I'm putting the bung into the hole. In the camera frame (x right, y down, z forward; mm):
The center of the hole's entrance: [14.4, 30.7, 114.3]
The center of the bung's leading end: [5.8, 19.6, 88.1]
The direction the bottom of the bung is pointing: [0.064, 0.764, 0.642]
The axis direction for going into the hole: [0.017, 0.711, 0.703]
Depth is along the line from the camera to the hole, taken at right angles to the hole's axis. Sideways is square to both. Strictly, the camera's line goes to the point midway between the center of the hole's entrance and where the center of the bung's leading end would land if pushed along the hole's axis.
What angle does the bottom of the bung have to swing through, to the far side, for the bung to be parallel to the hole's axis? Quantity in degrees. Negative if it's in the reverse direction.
4
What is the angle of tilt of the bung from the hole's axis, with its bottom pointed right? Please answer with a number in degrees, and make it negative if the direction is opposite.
3
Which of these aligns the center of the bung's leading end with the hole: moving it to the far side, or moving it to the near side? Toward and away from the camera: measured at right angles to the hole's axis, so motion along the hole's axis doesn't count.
Far side
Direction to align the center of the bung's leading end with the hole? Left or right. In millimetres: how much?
6 mm right
